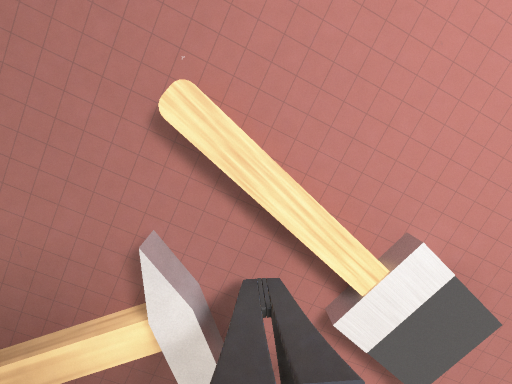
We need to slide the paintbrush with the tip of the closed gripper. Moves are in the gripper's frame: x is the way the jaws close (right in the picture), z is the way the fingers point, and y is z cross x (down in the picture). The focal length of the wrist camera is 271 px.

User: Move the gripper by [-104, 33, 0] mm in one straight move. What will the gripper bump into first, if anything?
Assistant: The hammer
